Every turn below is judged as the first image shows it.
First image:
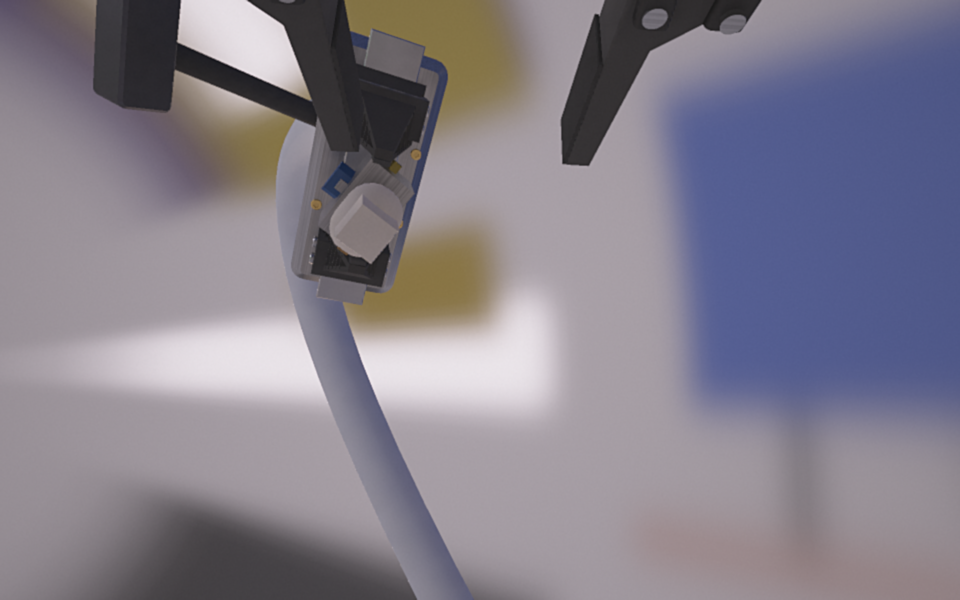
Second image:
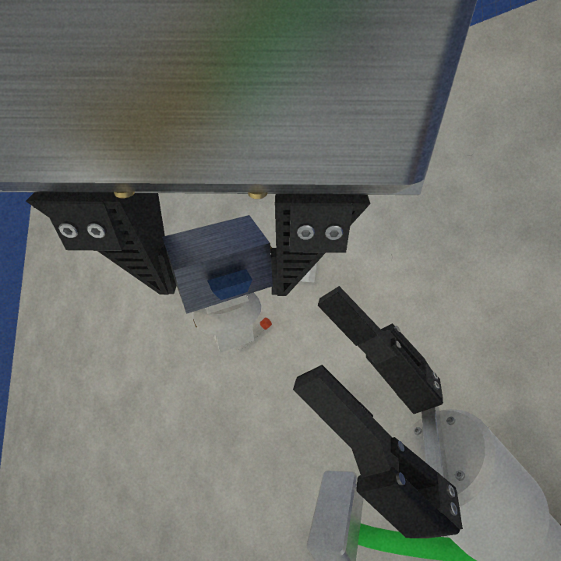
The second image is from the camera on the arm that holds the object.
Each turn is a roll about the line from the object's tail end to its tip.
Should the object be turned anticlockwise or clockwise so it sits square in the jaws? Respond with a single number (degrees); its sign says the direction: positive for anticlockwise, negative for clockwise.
25.2

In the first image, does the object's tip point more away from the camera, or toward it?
Toward
